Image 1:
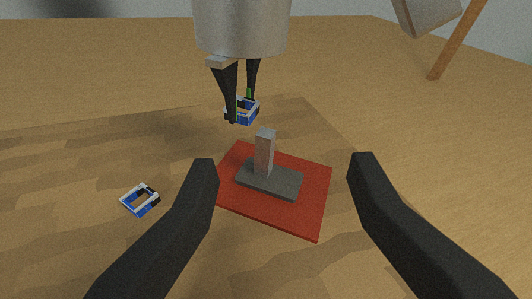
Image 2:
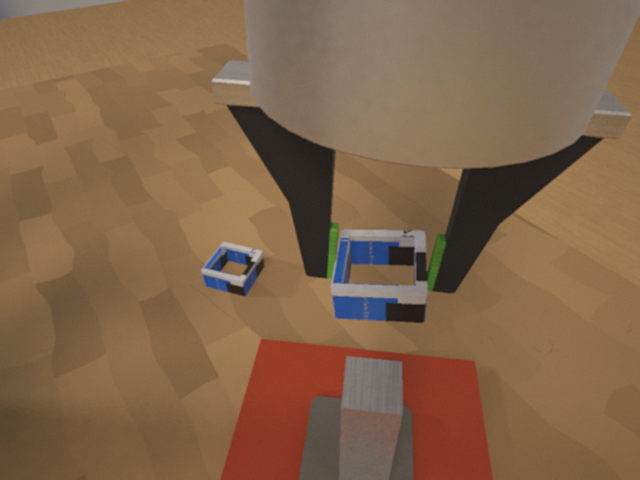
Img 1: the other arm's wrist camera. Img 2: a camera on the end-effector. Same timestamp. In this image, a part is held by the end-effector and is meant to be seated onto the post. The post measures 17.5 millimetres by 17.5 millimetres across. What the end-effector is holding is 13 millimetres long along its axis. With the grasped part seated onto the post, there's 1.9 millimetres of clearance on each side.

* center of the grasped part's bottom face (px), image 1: [242, 115]
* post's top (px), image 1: [266, 132]
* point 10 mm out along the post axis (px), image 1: [266, 124]
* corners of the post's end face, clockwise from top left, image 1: [261, 126], [276, 130], [271, 139], [254, 135]
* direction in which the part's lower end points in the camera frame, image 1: [-0.04, 0.68, 0.73]
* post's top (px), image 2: [372, 383]
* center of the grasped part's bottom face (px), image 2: [380, 287]
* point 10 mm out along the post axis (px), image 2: [374, 364]
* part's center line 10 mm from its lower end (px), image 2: [380, 266]
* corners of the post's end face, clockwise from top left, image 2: [346, 356], [402, 361], [402, 415], [341, 407]
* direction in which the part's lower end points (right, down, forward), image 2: [0.11, 0.75, 0.65]
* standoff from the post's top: 13.2 mm
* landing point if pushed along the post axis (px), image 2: [378, 313]
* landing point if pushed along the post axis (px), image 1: [242, 125]

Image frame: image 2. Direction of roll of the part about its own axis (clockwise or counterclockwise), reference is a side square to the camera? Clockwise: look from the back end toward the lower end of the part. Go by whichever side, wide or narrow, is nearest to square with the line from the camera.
clockwise

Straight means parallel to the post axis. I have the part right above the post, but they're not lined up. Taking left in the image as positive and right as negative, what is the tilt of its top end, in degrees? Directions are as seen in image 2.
5°

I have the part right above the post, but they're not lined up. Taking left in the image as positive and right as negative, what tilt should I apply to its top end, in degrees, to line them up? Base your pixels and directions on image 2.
-5°

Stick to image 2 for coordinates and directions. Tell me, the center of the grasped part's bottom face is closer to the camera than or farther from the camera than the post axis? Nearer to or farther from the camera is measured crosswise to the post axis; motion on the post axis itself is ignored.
farther

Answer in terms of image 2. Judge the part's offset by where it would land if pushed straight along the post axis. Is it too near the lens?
No

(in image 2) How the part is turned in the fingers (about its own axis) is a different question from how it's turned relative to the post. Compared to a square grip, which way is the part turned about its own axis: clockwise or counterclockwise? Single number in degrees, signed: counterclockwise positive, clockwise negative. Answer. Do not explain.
-1

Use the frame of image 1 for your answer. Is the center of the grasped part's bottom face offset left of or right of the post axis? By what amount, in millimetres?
24.9 mm left

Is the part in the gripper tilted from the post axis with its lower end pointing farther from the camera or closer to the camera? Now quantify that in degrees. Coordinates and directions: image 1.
5° farther
